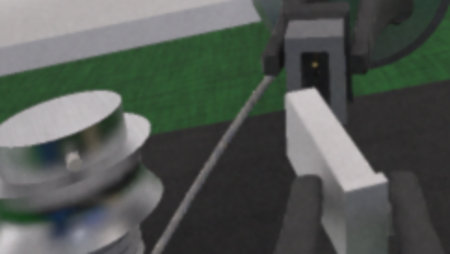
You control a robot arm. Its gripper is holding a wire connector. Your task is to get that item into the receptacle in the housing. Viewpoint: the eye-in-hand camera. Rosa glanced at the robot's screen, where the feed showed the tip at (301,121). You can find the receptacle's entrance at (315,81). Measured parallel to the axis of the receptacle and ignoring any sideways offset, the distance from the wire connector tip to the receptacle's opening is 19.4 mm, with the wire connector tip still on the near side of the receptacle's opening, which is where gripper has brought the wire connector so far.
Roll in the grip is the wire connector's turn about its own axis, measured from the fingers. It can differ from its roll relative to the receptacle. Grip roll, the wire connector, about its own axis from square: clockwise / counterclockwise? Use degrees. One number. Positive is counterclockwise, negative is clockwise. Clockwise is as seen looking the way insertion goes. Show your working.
Across its tip, its midline runs from (285,124) to (316,118)
Square in the fingers, that would run from (285,125) to (316,118)
So it's rolled about 1° clockwise
Final answer: -1
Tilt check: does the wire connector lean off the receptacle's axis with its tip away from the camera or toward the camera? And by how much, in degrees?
toward, 3°
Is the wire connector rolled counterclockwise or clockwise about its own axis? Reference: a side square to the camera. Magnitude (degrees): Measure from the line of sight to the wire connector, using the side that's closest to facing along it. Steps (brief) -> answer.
Across its tip, its midline runs from (285,124) to (316,118)
Square to the camera, that would run from (287,130) to (314,112)
So it's rolled about 26° clockwise
Final answer: clockwise, 26°
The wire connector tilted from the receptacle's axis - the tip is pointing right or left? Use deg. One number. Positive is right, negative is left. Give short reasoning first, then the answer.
Tip at (301,121)
20 mm back along its center line: (341,188)
If it were straight, that would be at (292,180)
The difference has a component of 49.3 px right
At about 6.88 px/mm, that's 49.3 / 6.88 = 7.2 mm
Its rear end leans asin(7.2 / 20) = 21° that way, so its tip points left
Final answer: -21
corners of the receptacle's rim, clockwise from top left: (299,52), (328,51), (331,110), (302,111)
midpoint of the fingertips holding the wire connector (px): (355,188)
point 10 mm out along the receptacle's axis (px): (313,100)
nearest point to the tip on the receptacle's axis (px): (311,121)
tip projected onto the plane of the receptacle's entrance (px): (307,81)
